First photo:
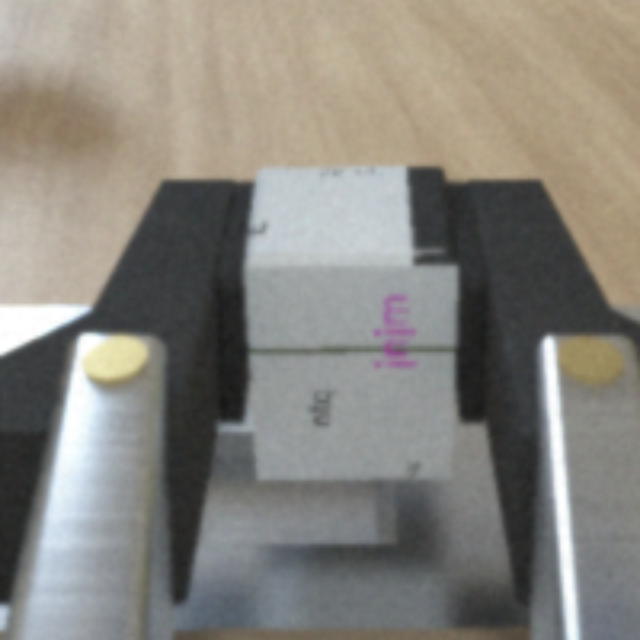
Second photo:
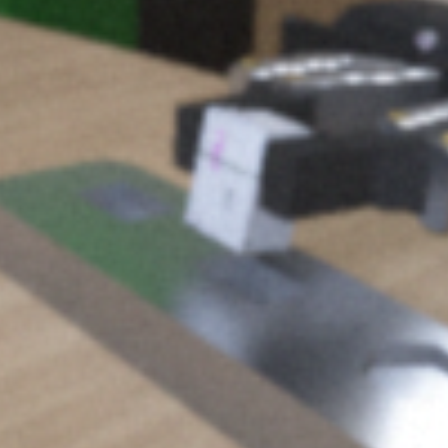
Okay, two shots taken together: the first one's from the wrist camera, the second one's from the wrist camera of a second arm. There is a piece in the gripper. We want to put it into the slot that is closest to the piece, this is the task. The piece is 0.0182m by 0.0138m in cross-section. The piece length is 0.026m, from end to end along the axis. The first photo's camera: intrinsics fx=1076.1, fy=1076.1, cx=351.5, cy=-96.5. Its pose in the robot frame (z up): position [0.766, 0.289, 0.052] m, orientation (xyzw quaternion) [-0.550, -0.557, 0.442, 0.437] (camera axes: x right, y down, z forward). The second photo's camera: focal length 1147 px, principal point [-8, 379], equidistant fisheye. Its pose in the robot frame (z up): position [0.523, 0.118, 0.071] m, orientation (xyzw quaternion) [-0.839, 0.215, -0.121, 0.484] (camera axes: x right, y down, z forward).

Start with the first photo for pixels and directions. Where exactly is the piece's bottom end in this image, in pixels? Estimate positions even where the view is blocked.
[353, 425]

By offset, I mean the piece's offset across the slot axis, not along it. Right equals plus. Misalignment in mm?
7.6 mm

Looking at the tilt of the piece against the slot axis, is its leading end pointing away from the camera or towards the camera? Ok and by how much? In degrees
8° away

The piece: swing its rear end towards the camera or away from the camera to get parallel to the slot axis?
Away

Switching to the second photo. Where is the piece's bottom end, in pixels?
[236, 237]

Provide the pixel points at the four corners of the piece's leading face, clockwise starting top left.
[190, 224], [232, 222], [282, 250], [240, 253]

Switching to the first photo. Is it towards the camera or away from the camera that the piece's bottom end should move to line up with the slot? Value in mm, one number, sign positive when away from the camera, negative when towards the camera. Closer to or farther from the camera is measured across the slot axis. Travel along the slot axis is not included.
0.6

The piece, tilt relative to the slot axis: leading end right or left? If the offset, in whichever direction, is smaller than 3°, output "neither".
neither

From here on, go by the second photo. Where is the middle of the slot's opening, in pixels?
[256, 274]

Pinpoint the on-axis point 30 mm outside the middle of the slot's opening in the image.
[269, 137]

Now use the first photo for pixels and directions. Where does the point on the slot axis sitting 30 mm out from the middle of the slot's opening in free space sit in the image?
[273, 199]

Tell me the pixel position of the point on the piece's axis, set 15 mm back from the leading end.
[352, 306]

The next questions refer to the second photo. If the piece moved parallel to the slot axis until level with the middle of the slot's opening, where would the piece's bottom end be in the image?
[234, 260]

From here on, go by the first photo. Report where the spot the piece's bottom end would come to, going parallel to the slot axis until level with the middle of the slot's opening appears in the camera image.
[353, 472]

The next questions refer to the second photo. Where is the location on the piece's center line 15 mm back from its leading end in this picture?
[250, 170]

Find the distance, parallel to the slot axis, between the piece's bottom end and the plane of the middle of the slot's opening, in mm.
5.5 mm

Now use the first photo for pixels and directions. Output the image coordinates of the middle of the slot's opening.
[278, 470]
